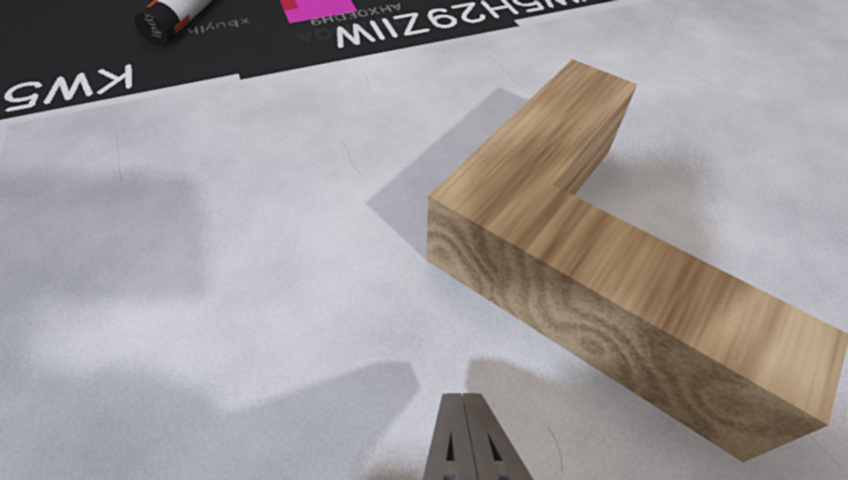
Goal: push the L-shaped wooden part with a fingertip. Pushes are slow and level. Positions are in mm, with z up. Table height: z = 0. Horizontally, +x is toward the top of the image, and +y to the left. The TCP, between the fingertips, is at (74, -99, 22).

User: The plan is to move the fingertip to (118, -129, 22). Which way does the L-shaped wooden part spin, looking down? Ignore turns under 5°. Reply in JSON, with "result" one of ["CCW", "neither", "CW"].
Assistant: {"result": "neither"}
